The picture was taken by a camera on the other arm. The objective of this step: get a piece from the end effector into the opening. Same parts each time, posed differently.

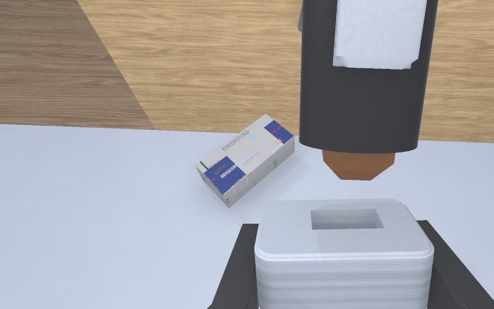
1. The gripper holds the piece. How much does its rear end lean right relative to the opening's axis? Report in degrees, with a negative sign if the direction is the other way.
3

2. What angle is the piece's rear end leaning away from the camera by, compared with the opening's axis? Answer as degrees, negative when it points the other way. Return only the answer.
1

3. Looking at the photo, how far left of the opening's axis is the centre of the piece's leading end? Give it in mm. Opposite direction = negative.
-1.9

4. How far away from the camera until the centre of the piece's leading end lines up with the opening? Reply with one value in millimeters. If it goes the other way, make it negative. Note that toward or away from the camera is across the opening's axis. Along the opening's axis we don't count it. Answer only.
0.9

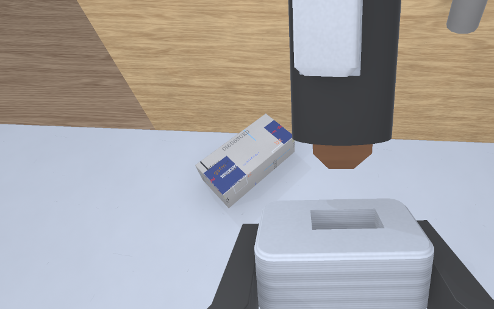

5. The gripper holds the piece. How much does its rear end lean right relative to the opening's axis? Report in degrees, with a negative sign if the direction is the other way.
0

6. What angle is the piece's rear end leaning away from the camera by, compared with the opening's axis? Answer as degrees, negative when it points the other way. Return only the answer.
0

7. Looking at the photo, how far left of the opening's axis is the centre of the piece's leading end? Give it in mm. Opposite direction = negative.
1.6

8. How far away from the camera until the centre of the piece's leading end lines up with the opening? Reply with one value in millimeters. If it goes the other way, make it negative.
-10.9

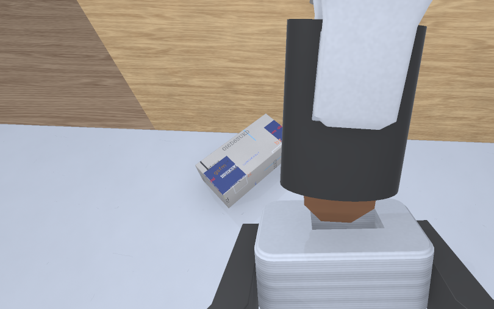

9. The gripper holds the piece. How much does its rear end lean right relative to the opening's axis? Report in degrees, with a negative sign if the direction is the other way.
5

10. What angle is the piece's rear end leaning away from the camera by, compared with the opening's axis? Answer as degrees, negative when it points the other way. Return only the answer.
0

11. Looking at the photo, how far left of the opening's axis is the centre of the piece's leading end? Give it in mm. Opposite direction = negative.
2.5

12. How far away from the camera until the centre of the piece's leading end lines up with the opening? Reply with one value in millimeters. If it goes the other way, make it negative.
4.7

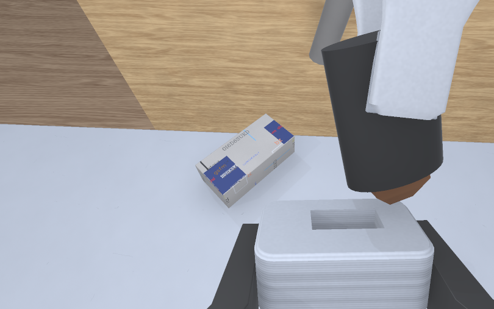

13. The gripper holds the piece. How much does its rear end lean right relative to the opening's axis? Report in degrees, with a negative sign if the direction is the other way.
-10

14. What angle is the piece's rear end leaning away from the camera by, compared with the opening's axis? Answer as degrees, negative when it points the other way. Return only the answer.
-10

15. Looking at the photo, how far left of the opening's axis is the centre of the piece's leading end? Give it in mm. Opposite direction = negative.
-13.1

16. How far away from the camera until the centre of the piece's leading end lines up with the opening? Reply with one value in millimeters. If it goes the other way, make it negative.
-10.7

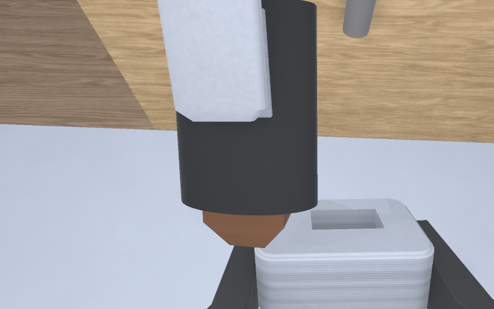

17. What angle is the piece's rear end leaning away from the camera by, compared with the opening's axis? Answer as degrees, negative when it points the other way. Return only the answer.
9

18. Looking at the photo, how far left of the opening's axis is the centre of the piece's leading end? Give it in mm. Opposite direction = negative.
21.4

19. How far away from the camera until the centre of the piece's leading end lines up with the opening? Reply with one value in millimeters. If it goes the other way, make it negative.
16.6

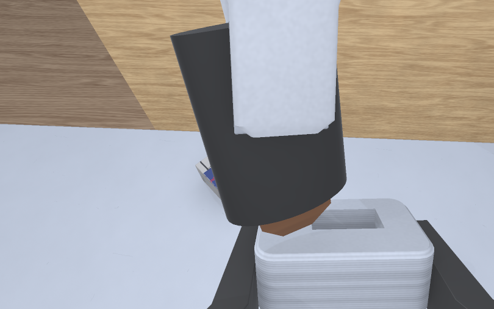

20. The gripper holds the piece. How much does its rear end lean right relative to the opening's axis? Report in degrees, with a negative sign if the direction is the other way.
-6

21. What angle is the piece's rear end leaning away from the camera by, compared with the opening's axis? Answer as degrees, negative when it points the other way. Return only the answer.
-9

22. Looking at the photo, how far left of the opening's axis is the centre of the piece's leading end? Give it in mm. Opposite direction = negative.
11.9

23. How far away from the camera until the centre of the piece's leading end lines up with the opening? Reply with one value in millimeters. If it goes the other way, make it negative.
9.6

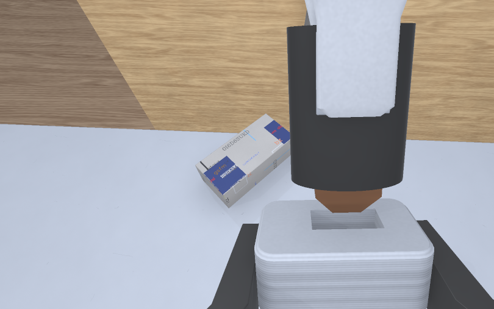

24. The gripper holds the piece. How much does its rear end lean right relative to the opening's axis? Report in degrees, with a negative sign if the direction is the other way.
0

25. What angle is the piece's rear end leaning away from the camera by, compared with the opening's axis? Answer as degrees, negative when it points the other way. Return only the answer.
0

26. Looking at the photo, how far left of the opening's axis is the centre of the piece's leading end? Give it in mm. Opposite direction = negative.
0.0

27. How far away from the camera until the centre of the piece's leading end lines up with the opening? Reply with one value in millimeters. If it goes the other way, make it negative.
0.0

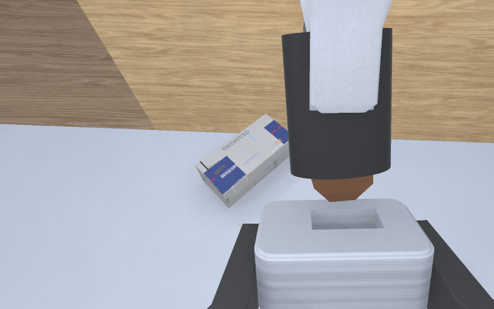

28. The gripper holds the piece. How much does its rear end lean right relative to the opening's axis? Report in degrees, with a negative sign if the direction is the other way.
-3

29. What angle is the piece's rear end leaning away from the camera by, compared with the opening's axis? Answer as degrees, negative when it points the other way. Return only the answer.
3

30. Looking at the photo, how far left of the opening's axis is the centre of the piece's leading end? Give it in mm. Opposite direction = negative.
1.2

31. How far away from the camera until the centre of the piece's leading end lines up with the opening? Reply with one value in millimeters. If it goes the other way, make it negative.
-6.8
